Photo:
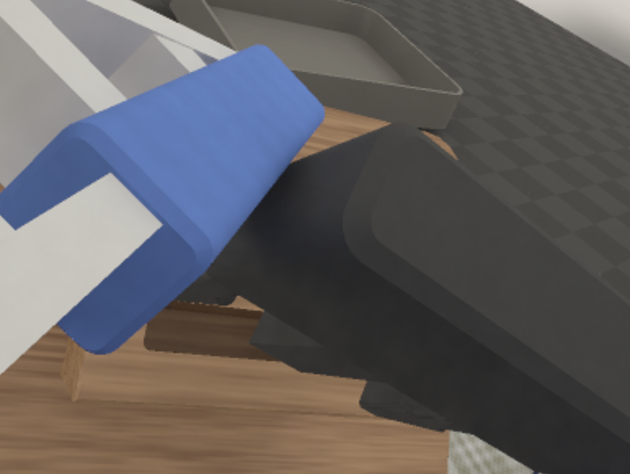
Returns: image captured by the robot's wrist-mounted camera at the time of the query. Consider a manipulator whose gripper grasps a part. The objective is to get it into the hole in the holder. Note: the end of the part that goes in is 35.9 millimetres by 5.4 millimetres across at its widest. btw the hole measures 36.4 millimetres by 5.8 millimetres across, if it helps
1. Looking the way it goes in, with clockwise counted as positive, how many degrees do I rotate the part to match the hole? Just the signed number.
-20
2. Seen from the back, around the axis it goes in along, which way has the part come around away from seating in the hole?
Clockwise
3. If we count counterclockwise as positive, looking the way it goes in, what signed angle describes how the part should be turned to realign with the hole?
20°
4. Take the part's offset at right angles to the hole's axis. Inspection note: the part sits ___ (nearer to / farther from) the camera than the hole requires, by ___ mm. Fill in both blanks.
Nearer to, 4.8 mm
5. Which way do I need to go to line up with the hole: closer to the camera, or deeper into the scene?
Deeper into the scene.
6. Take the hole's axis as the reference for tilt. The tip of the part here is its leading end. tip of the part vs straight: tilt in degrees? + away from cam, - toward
-10°
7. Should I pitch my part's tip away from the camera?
Yes.
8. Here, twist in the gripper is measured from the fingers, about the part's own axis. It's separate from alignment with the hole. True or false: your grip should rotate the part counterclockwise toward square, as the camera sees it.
False
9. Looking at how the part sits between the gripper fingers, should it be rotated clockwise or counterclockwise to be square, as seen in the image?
Clockwise
